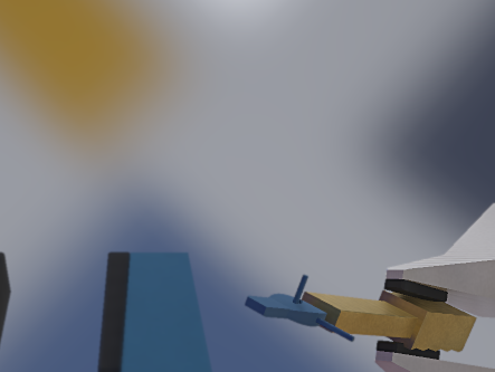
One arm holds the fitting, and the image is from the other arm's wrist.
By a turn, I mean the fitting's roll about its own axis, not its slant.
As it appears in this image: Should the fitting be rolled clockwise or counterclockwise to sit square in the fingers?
Counterclockwise
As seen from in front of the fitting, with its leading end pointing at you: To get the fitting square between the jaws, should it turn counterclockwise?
Yes
